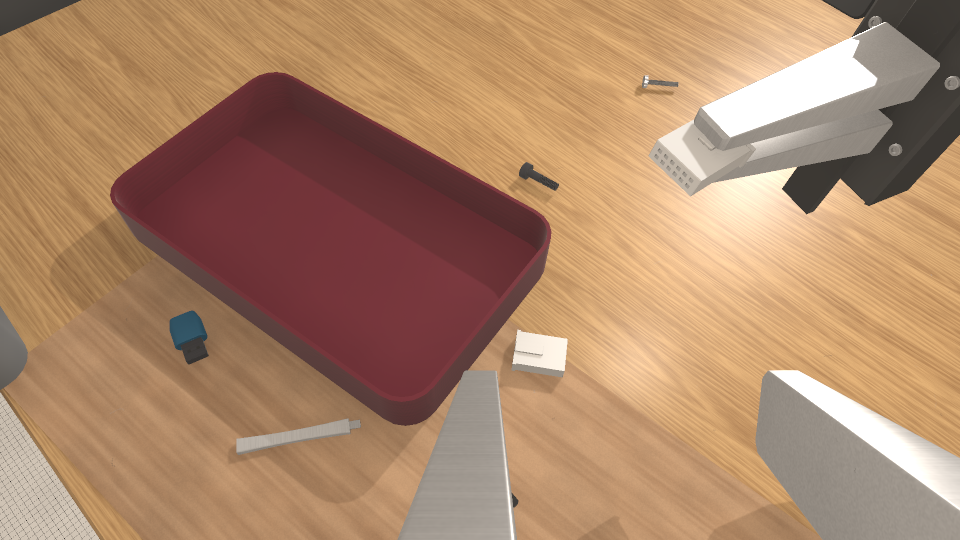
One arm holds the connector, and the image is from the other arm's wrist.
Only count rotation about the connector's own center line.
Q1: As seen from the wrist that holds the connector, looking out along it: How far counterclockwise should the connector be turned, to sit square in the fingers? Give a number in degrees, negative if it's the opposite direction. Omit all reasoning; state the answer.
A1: -5
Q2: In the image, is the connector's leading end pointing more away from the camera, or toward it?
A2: Toward
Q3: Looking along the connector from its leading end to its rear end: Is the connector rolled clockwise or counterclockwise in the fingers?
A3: Clockwise
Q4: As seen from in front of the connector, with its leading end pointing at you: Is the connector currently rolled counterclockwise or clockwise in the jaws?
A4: Clockwise
